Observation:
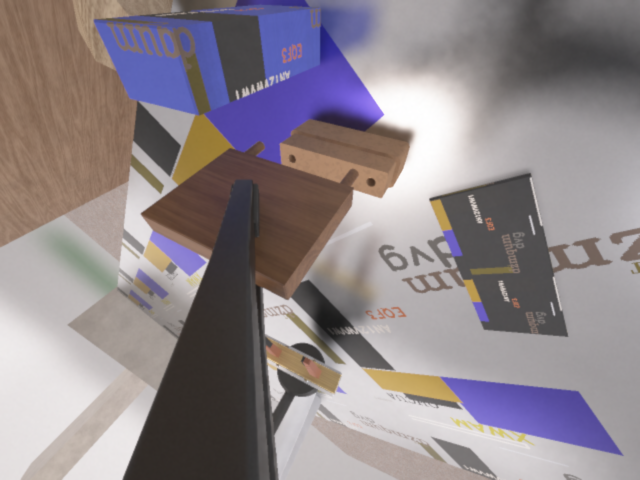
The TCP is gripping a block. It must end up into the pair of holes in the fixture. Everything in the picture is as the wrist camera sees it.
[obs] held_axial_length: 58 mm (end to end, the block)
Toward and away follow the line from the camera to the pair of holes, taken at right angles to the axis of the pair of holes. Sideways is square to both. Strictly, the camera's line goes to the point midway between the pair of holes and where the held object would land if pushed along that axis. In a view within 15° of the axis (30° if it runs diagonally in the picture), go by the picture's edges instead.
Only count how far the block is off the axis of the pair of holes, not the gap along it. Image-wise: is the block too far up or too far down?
Too far up
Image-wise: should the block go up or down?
Down
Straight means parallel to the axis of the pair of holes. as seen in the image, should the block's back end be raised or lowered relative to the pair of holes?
it should be raised.
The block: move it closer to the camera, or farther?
Farther
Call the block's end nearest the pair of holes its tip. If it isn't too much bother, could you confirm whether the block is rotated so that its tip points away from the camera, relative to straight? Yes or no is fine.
No
